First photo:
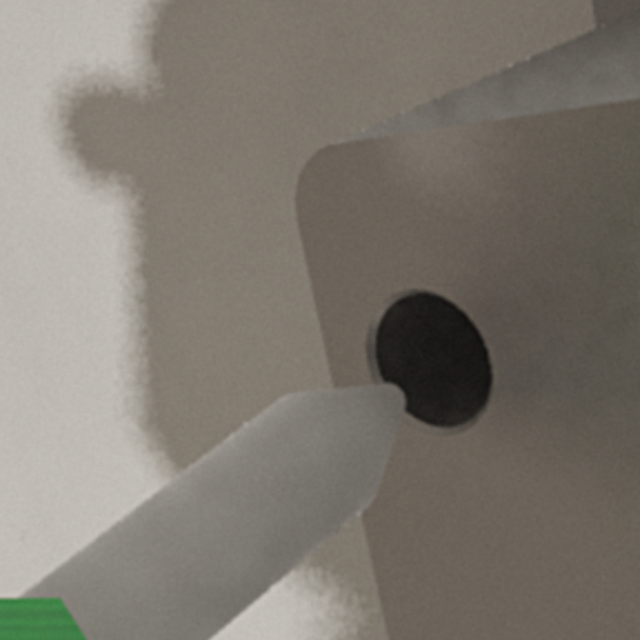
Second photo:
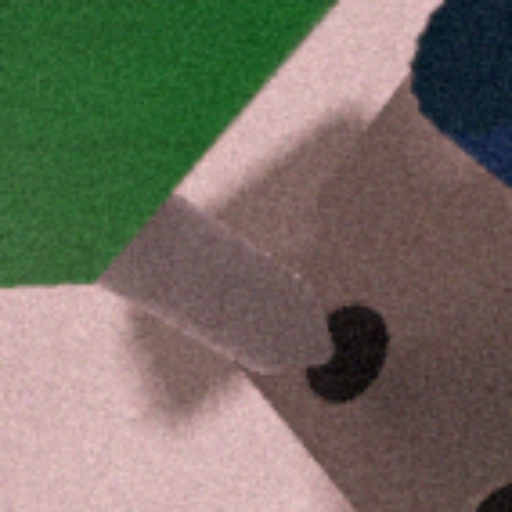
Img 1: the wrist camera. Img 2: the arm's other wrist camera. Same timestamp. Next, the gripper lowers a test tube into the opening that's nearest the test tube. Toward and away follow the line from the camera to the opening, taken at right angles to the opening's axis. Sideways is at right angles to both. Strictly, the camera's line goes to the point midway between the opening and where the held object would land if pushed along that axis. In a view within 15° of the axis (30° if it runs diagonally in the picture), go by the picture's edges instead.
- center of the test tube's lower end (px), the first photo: x=391, y=398
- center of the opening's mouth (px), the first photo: x=427, y=363
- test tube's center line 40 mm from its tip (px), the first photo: x=113, y=620
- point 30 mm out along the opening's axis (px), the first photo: x=203, y=486
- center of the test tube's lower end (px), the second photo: x=323, y=352
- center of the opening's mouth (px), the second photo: x=342, y=351
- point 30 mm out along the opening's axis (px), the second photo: x=185, y=267
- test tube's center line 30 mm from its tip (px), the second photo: x=183, y=266
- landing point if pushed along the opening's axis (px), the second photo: x=345, y=364
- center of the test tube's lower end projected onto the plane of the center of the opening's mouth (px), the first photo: x=423, y=380

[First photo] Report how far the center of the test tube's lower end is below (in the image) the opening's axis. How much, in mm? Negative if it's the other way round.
1.2

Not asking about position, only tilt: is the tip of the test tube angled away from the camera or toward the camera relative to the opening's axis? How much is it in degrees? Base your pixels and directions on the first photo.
away, 1.4°

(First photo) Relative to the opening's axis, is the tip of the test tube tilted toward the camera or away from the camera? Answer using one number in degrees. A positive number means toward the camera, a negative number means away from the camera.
-1.4

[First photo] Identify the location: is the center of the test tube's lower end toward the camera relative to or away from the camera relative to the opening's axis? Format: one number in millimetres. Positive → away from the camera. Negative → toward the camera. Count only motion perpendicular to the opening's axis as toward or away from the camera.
1.4

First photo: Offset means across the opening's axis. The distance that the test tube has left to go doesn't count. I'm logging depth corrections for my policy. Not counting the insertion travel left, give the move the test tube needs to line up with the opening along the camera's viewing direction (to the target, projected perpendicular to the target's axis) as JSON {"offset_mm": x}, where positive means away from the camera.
{"offset_mm": -1.4}

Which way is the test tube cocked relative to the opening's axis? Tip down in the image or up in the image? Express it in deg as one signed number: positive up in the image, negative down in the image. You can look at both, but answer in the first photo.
7.0

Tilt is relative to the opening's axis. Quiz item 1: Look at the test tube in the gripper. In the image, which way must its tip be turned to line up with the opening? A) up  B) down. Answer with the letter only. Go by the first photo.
B

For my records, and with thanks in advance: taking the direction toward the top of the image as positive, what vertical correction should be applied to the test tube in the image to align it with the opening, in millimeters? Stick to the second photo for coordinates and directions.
+1.3 mm

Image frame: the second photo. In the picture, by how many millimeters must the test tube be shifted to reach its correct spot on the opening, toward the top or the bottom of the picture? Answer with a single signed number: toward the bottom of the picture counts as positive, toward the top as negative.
-1.3 mm
